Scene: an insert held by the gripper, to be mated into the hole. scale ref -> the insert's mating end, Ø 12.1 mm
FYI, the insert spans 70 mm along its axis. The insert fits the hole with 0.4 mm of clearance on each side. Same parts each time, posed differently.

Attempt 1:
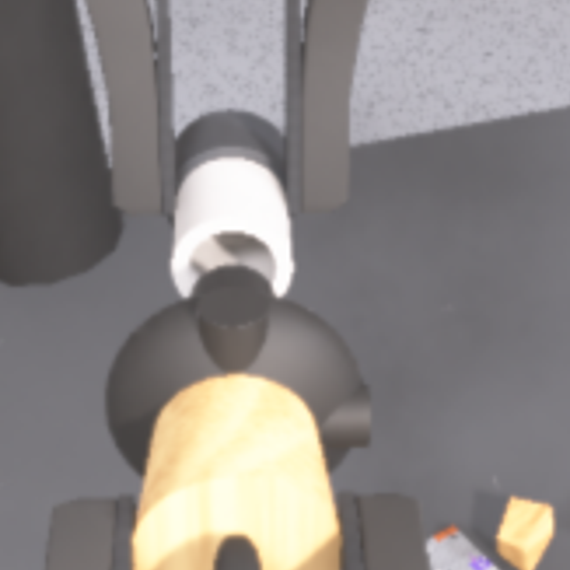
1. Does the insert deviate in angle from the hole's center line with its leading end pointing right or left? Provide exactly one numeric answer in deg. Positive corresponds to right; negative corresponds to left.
0
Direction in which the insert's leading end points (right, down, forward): [-0.01, -0.54, 0.84]

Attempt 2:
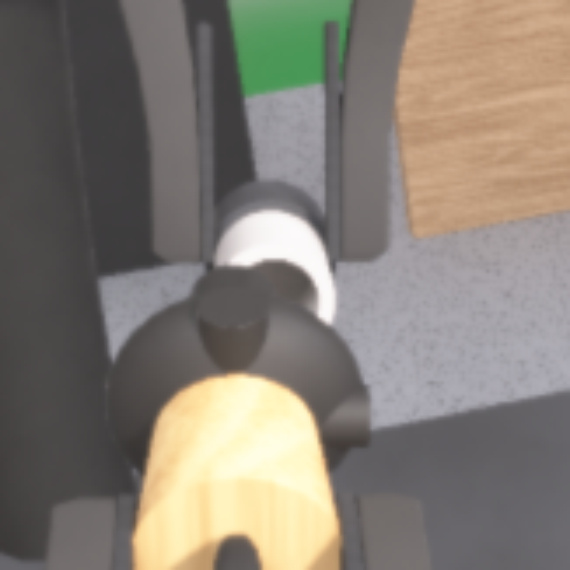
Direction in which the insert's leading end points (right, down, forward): [-0.01, -0.54, 0.84]

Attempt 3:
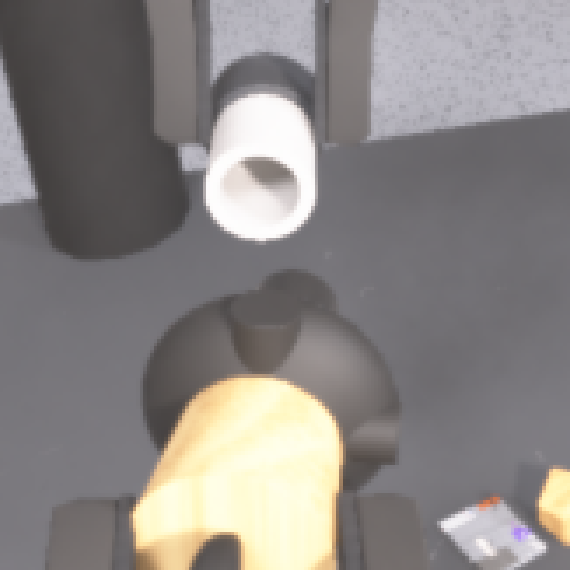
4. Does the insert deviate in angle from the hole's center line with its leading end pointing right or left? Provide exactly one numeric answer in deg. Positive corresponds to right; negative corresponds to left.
7
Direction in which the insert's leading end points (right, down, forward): [0.17, -0.52, 0.84]

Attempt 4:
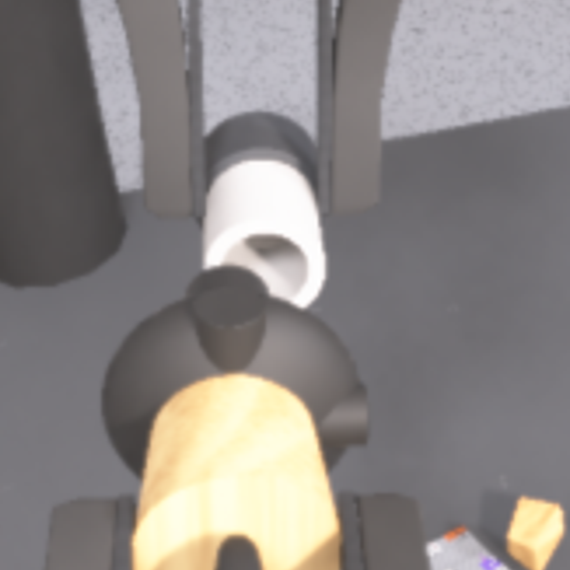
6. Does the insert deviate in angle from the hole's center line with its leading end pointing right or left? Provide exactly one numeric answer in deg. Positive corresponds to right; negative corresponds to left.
0
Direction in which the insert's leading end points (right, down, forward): [-0.03, -0.54, 0.84]
